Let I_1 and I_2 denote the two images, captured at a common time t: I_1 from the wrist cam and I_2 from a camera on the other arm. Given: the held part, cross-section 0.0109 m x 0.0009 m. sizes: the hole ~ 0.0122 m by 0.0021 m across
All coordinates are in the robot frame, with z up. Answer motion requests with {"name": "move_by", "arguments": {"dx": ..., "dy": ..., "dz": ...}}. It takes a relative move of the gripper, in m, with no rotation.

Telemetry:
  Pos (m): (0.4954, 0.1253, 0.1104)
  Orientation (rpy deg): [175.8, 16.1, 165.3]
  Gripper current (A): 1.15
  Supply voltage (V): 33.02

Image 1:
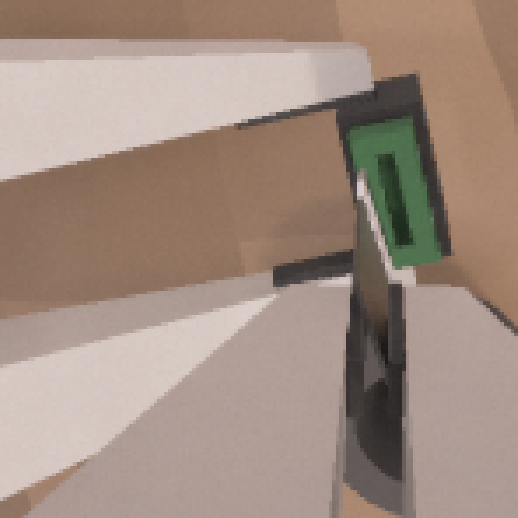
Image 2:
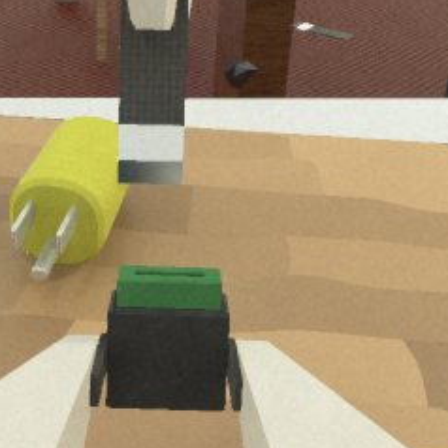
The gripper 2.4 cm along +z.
{"name": "move_by", "arguments": {"dx": 0.0000, "dy": 0.0000, "dz": 0.0240}}
